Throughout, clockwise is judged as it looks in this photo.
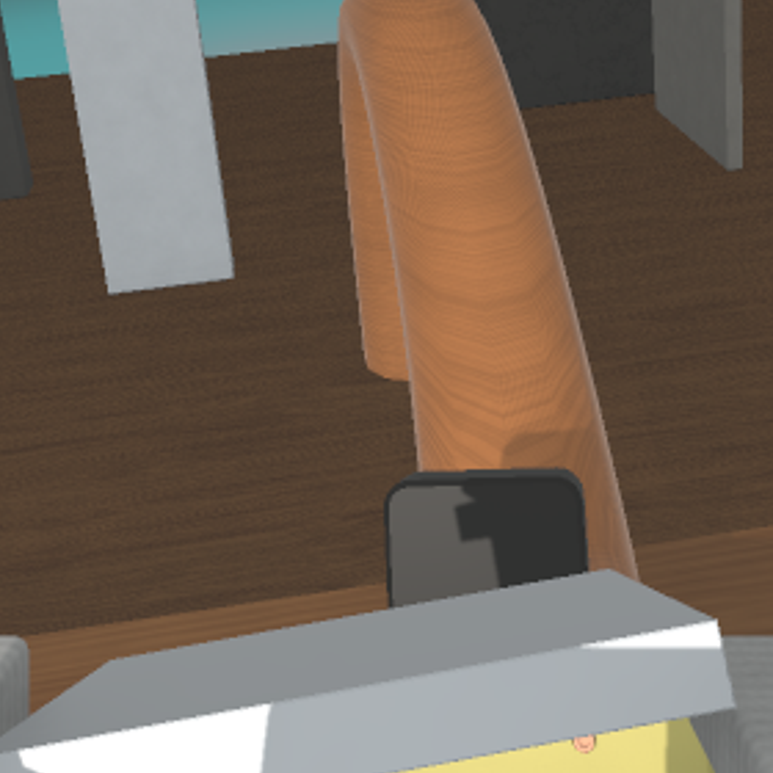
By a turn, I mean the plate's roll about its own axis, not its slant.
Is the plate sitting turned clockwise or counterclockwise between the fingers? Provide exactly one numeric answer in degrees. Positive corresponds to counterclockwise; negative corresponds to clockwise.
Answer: 10
